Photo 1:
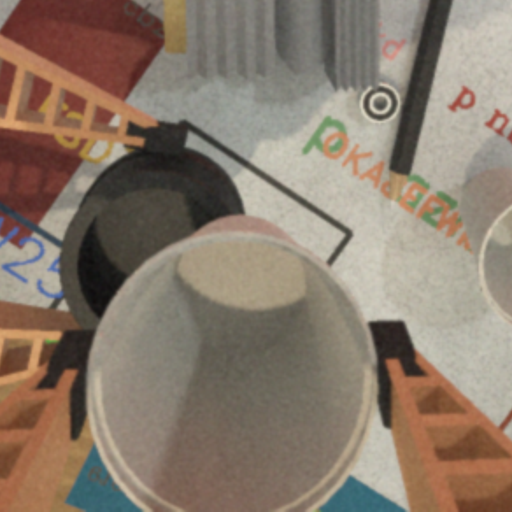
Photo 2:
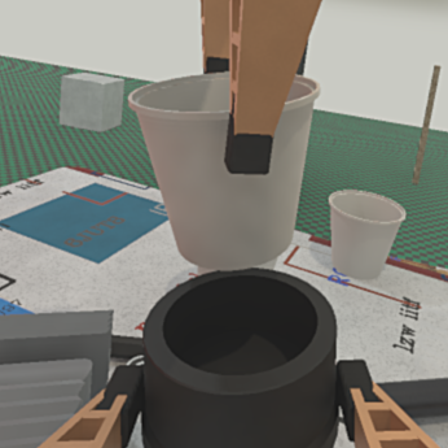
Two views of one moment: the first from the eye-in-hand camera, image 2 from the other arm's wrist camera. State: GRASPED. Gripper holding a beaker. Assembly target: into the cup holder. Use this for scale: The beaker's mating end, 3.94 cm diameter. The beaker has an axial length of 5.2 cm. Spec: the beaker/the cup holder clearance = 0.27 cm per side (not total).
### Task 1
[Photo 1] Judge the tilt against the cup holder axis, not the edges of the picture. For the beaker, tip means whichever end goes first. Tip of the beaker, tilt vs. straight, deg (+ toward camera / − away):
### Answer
-3°
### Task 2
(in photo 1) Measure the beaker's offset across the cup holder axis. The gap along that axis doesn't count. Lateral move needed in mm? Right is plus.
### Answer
-26.5 mm
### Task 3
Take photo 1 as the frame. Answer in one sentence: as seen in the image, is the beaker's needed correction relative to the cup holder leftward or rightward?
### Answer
Its needed correction is leftward.
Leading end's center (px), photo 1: [240, 285]
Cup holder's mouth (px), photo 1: [152, 263]
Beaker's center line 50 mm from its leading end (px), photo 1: [233, 377]
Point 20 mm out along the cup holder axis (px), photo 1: [143, 292]
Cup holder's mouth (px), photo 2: [241, 317]
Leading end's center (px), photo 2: [235, 236]
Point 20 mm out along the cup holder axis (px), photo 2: [240, 253]
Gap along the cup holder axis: 12.1 mm
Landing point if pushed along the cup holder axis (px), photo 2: [236, 269]
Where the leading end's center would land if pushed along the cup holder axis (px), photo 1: [239, 268]
